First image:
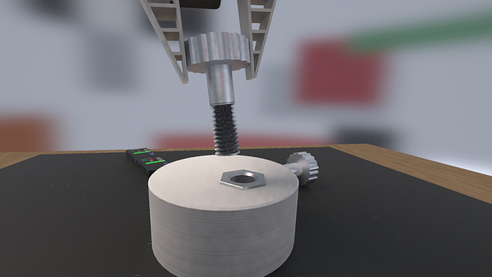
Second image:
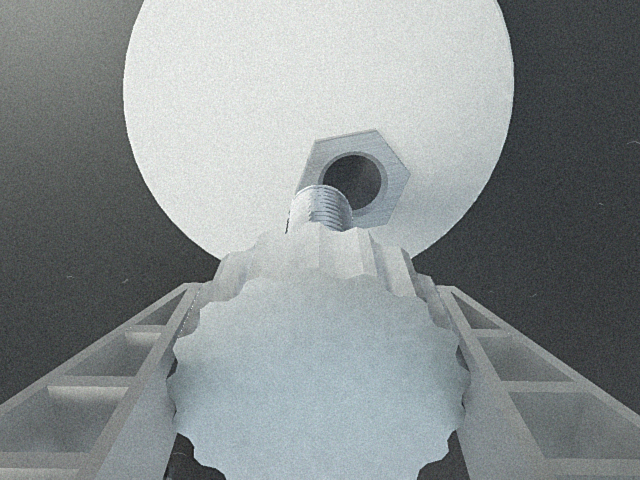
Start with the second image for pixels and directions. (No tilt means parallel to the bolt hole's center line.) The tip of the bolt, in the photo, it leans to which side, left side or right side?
right
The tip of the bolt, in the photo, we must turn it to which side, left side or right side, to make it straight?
left
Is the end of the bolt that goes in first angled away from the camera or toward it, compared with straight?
away
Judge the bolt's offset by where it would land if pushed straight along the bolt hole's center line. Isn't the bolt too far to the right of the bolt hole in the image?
No
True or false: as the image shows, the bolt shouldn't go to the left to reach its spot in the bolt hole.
True
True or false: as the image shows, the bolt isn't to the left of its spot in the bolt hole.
False
